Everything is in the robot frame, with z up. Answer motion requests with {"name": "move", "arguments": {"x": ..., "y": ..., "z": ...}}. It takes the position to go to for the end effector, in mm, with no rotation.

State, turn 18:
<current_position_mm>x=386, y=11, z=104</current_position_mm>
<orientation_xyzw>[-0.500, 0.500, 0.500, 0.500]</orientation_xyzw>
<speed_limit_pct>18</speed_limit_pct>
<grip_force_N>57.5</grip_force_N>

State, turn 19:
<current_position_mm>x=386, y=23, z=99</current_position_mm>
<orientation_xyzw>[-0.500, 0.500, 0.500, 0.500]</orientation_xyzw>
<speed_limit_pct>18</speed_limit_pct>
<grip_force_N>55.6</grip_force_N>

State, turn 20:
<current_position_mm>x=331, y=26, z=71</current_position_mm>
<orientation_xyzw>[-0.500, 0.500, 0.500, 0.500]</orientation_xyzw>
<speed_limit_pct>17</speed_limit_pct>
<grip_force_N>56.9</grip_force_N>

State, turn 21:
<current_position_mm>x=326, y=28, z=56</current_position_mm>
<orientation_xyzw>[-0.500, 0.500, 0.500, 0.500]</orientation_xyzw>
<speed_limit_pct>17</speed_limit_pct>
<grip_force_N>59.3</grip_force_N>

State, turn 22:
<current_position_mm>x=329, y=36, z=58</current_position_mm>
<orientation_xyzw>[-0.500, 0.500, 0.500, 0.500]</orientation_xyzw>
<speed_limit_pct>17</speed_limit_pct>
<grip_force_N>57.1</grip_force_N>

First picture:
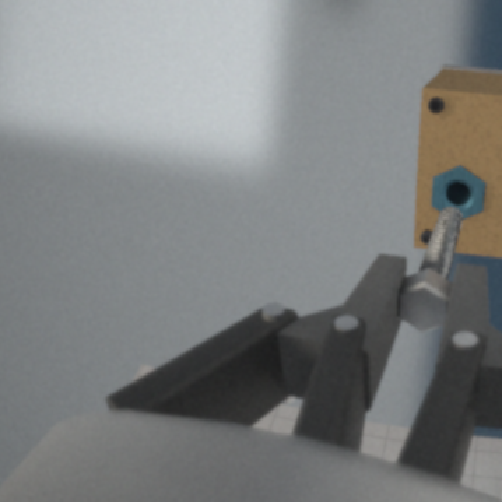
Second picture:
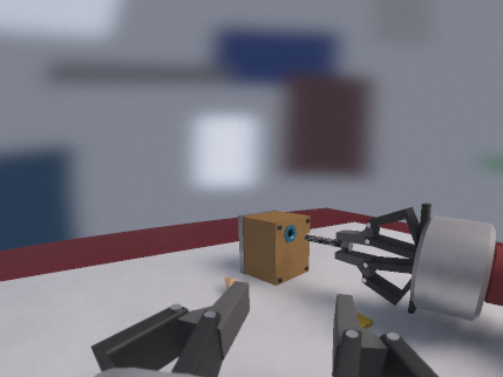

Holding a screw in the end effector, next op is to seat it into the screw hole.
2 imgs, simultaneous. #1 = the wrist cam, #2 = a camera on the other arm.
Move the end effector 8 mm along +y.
{"name": "move", "arguments": {"x": 329, "y": 44, "z": 58}}
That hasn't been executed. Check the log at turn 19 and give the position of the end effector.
x=386, y=23, z=99
